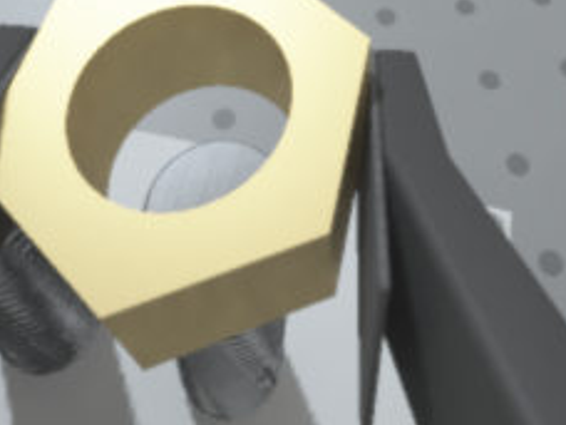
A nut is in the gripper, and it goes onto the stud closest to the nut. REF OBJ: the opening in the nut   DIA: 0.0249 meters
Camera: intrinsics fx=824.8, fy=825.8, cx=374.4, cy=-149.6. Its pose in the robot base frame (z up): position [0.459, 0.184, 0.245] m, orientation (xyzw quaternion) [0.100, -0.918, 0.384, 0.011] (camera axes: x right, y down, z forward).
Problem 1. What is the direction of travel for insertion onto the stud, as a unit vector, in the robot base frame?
[0.00, 0.00, -1.00]
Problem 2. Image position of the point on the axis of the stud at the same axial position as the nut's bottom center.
(210, 131)
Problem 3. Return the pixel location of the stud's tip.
(217, 208)
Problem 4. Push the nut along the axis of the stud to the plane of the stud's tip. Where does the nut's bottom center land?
(215, 248)
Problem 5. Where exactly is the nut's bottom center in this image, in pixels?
(207, 174)
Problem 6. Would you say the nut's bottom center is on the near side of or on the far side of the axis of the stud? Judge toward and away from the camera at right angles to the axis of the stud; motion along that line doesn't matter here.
near side
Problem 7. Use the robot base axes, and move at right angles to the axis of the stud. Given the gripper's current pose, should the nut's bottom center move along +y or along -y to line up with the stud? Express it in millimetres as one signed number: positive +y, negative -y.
-5.7
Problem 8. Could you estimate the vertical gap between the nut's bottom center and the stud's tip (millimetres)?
26.0
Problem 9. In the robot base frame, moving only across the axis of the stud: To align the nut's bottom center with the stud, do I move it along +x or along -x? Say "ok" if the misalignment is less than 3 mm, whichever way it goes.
ok
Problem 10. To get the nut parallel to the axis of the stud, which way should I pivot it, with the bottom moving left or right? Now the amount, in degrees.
6° left
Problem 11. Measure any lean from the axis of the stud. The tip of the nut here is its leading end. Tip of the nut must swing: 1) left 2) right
1
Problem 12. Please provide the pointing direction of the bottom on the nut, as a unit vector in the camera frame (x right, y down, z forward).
[0.00, 0.70, 0.72]
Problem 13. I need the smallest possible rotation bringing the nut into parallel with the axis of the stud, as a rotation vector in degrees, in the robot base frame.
[2, -5, 0]
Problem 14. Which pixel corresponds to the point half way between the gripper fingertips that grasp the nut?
(207, 103)
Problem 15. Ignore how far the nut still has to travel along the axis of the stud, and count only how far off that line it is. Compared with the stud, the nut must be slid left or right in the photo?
Right
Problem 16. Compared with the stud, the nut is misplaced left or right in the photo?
Left
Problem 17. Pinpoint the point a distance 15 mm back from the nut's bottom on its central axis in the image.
(188, 121)
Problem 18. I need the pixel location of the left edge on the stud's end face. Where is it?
(146, 222)
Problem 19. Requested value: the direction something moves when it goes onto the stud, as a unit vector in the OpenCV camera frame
[-0.10, 0.70, 0.71]
